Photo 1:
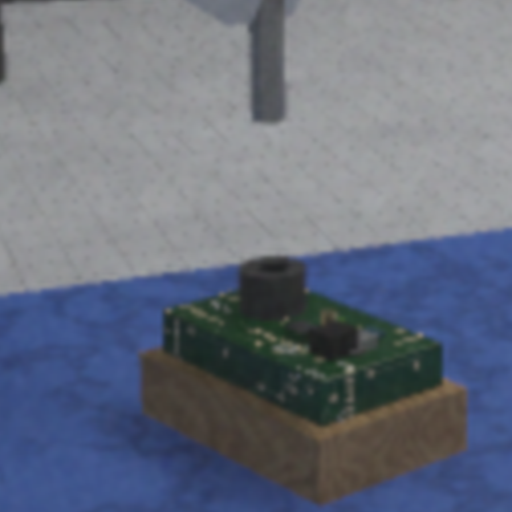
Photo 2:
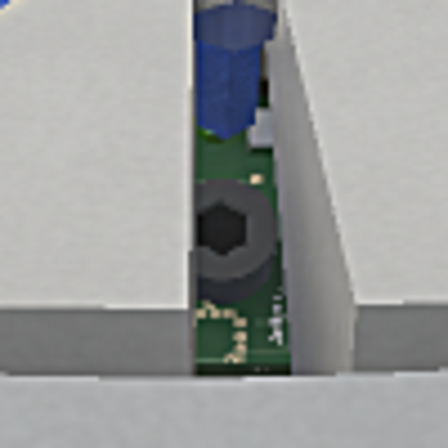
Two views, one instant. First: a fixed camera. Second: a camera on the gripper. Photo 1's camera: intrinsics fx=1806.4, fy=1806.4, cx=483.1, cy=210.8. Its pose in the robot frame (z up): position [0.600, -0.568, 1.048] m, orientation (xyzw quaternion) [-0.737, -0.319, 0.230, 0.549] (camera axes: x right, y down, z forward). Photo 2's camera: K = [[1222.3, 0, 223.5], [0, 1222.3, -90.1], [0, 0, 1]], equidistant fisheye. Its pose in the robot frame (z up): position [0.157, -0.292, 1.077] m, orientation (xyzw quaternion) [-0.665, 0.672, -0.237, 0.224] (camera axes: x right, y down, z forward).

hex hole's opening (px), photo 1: (272, 266)
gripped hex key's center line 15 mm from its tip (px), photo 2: (227, 52)
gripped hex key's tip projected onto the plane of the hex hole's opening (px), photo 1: (272, 266)
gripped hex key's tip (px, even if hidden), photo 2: (225, 111)
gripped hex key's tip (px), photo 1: (268, 121)
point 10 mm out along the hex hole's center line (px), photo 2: (222, 202)
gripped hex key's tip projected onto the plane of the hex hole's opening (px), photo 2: (221, 227)
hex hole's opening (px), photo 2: (221, 227)
